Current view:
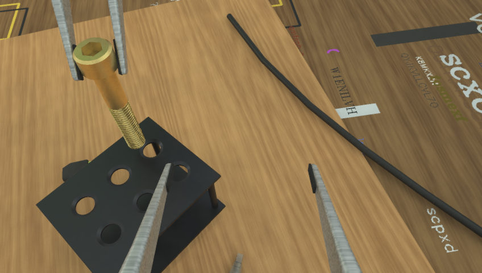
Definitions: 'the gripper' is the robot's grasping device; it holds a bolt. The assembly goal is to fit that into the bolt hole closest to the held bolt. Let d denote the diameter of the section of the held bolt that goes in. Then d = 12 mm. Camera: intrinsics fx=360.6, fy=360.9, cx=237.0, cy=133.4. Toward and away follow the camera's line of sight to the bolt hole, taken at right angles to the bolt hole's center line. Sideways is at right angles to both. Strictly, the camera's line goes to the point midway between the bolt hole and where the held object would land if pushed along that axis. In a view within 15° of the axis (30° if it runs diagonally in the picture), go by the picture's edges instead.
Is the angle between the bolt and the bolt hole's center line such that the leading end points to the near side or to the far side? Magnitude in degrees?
0 degrees
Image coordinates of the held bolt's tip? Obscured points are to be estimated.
[136, 142]
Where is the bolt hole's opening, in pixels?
[151, 148]
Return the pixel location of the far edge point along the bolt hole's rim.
[148, 142]
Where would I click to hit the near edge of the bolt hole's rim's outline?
[154, 155]
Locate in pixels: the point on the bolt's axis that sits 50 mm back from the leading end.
[112, 91]
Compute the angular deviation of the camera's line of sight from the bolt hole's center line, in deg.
35 degrees
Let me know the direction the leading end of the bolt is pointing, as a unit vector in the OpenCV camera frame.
[0.03, 0.57, 0.82]
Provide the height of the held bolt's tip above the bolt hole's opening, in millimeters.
9.7 mm
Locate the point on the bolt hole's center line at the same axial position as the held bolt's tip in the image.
[147, 140]
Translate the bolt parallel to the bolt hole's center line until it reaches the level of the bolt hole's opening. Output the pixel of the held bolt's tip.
[140, 149]
